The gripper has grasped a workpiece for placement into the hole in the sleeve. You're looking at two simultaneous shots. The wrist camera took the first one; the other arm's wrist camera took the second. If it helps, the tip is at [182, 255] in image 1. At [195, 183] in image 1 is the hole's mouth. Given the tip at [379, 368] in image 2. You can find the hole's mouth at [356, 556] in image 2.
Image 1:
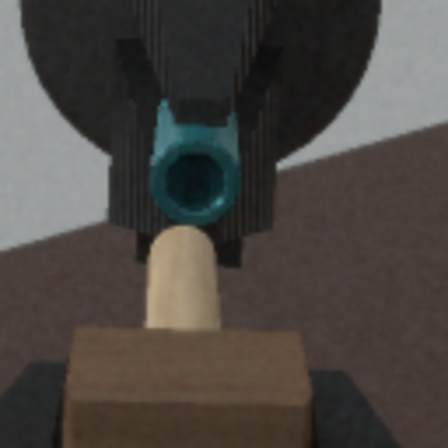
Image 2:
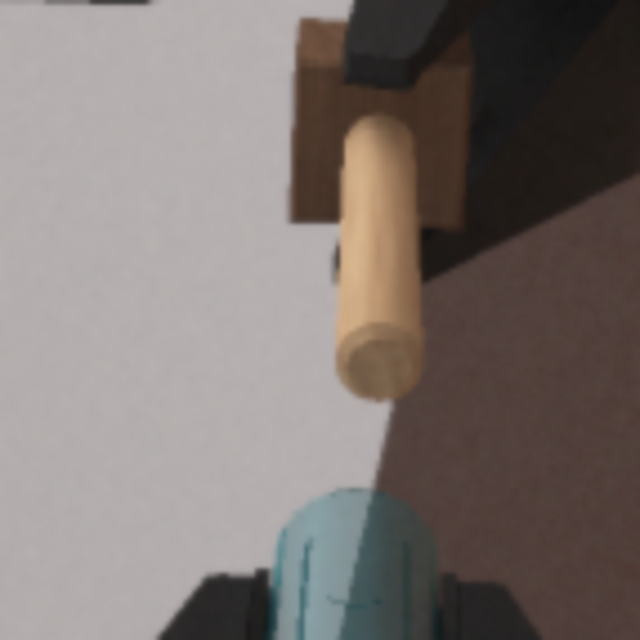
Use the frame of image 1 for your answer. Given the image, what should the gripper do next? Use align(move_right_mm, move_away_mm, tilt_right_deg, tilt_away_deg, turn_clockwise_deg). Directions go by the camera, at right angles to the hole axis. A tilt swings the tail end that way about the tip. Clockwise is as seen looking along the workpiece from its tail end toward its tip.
align(1.1, -1.0, -1, 1, 0)
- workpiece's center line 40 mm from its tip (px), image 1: [184, 432]
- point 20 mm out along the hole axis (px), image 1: [194, 241]
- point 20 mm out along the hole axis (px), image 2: [363, 389]
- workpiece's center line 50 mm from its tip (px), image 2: [379, 108]
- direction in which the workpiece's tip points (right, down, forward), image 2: [0.02, 0.31, -0.95]
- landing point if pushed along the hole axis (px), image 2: [375, 541]
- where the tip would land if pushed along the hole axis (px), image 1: [184, 192]
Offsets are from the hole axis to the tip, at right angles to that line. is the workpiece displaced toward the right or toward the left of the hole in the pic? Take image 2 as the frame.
toward the right
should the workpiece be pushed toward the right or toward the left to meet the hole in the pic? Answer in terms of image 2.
toward the left
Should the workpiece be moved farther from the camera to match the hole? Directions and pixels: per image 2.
Yes
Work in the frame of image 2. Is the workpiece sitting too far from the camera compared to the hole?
No
